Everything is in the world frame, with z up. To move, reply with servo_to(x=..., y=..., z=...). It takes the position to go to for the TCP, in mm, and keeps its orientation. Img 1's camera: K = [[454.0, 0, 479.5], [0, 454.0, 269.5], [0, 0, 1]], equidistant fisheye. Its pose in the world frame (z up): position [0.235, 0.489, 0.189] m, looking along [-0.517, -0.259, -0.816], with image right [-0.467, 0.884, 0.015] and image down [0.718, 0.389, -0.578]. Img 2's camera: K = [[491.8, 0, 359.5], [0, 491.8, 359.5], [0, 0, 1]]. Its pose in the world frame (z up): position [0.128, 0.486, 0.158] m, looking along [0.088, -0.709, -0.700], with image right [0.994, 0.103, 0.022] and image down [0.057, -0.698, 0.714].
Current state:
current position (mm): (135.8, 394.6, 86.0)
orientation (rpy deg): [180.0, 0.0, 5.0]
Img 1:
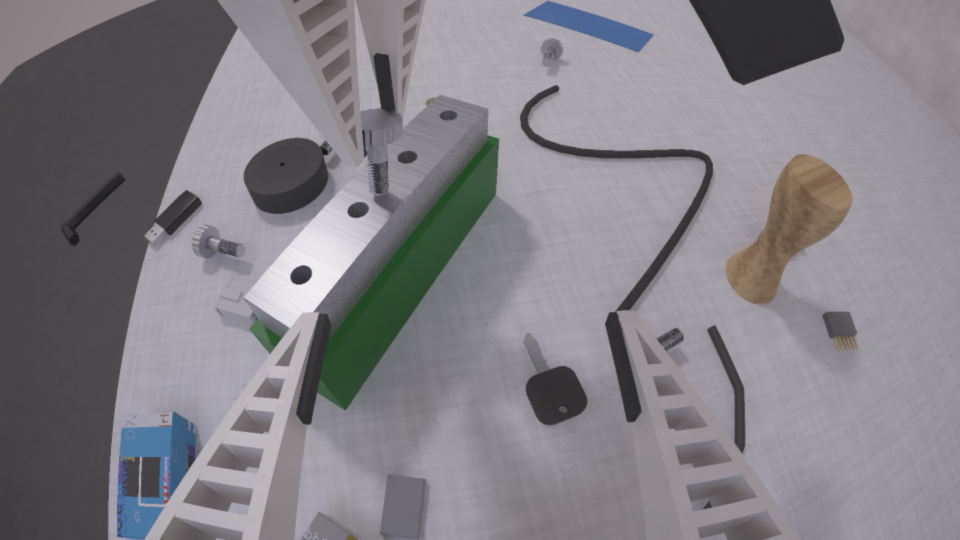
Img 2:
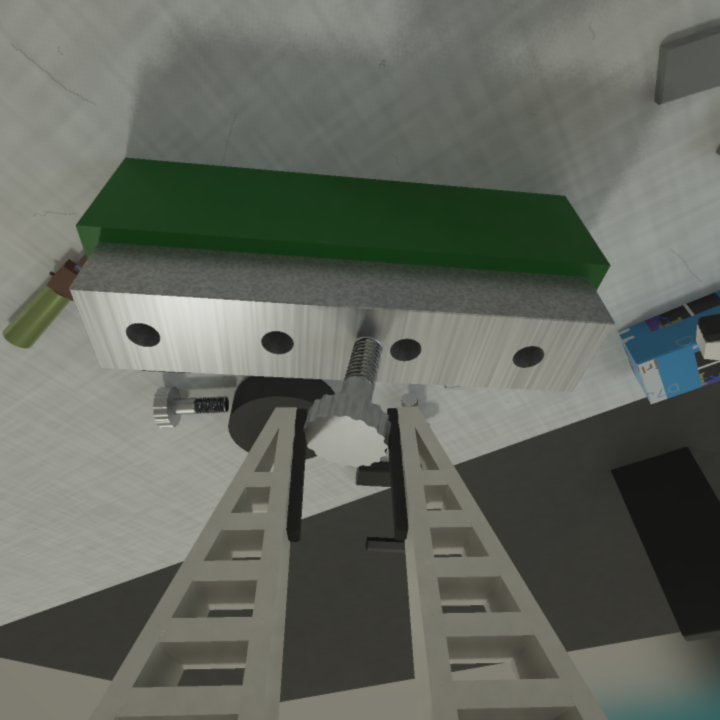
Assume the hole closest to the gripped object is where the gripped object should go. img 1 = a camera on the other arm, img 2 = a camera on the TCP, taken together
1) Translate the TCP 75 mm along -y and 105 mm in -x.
servo_to(x=30.8, y=319.6, z=86.0)

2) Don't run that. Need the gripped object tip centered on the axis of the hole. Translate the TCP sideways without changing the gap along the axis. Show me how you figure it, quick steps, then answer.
Now at (135.8, 394.6, 86.0)
Move by (10.7, -3.0, 0.0)
x: 135.8 + 10.7 = 146.5
y: 394.6 - 3.0 = 391.6
z: 86.0 + 0.0 = 86.0
Answer: servo_to(x=146.5, y=391.6, z=86.0)

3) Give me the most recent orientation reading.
[180.0, 0.0, 5.0]
